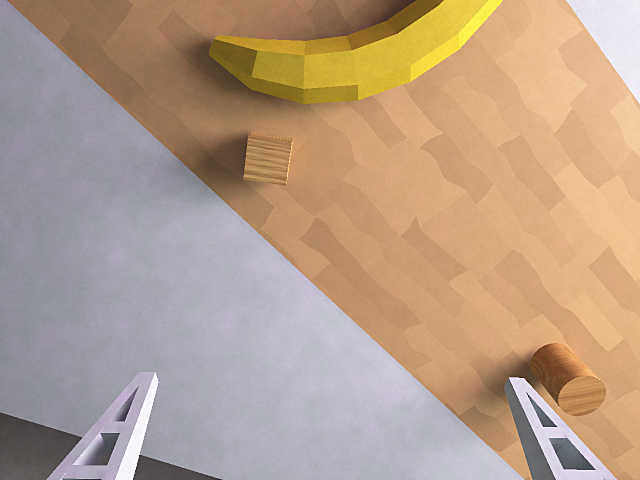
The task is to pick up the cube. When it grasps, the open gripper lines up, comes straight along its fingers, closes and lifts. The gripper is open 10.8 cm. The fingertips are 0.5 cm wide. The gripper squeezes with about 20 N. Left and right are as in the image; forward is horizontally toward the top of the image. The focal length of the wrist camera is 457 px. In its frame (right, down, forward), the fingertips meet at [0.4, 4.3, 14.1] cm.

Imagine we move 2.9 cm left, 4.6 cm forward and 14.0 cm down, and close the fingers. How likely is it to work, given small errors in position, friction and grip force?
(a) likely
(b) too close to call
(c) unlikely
a

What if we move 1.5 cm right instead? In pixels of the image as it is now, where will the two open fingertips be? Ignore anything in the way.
[205, 376] and [553, 381]

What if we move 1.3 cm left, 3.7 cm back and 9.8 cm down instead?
[198, 324] and [399, 328]
